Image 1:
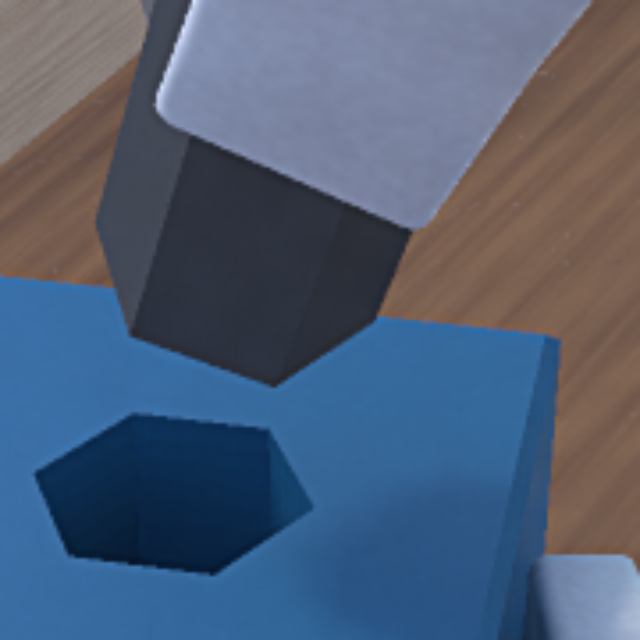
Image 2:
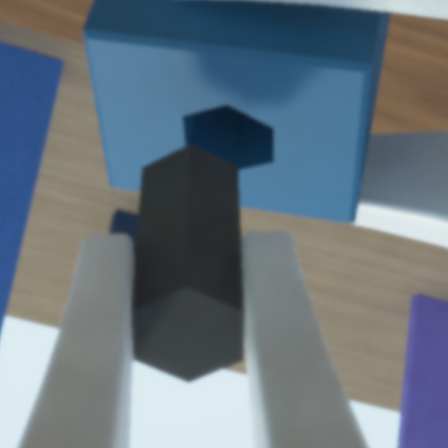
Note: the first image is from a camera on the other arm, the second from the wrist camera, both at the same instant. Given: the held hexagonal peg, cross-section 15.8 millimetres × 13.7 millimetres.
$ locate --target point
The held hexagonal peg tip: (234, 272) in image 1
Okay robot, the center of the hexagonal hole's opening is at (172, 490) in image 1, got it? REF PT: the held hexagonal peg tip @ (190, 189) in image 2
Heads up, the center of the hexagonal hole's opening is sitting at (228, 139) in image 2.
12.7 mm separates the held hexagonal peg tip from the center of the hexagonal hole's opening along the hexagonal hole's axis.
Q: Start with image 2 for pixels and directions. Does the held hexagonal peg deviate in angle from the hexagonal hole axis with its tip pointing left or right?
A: left
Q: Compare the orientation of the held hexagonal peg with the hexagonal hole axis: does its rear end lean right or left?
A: right
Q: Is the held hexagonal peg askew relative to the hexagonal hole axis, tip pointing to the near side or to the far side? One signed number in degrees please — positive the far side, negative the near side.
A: 20
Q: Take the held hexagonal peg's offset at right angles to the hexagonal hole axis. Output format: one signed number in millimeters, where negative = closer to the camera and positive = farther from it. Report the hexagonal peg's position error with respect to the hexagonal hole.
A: -2.4
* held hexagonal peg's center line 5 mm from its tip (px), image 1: (256, 208)
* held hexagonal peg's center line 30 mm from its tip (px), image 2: (187, 331)
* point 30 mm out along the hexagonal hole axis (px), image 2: (184, 304)
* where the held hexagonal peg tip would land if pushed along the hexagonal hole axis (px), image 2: (209, 123)
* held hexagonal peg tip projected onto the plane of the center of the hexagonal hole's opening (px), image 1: (237, 467)
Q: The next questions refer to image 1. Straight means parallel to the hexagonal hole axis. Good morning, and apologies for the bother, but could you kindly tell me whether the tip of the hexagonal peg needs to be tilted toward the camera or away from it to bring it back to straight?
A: Toward
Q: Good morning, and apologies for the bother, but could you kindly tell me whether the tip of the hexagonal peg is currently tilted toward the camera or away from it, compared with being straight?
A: Away
